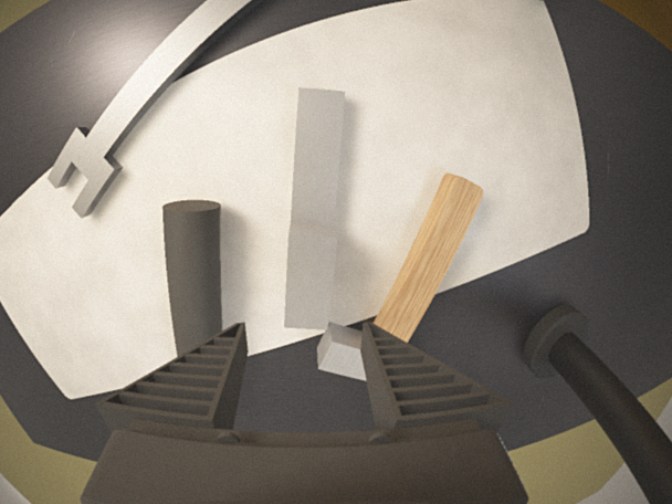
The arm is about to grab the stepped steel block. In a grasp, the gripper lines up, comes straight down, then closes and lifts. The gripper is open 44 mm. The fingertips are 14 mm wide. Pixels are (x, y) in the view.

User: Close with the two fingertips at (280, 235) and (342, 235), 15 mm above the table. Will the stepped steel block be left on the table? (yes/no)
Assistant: no
